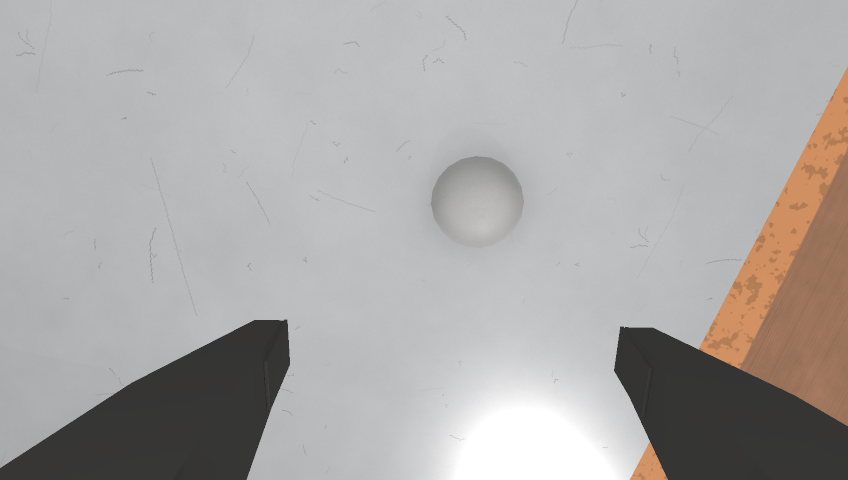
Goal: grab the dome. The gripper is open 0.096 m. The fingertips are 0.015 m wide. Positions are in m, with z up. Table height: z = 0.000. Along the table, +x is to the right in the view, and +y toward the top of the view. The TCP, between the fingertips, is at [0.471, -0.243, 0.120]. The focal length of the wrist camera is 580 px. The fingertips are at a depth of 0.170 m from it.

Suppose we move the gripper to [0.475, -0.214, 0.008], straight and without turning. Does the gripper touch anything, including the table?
No.
